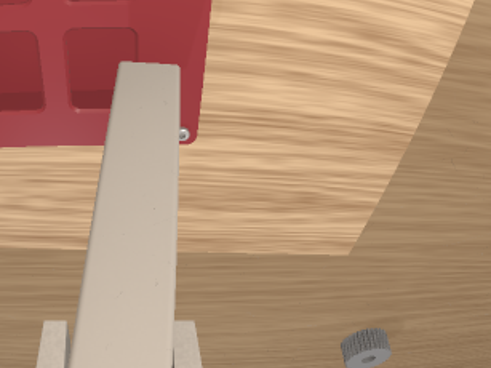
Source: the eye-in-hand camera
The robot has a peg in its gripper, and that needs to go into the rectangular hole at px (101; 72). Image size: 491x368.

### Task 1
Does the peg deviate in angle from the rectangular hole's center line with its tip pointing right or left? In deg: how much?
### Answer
5° right
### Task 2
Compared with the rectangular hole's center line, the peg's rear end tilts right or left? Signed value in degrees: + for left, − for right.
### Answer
5
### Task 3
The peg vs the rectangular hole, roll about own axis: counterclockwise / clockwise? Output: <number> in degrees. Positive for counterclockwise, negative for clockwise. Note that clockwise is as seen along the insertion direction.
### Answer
-1
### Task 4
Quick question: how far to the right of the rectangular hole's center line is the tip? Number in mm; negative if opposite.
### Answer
13.9
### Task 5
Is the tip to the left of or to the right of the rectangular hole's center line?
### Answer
right
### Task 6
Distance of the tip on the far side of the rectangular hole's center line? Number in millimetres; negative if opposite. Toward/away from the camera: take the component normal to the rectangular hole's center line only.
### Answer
2.3
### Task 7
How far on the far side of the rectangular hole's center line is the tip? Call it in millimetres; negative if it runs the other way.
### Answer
2.3
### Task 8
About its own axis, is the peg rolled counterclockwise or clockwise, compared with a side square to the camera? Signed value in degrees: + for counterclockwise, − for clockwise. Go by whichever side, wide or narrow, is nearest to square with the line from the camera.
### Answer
2
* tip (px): (147, 101)
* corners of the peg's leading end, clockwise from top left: (118, 61), (180, 65), (173, 137), (118, 134)
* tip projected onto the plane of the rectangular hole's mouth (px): (146, 77)
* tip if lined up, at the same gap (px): (100, 95)
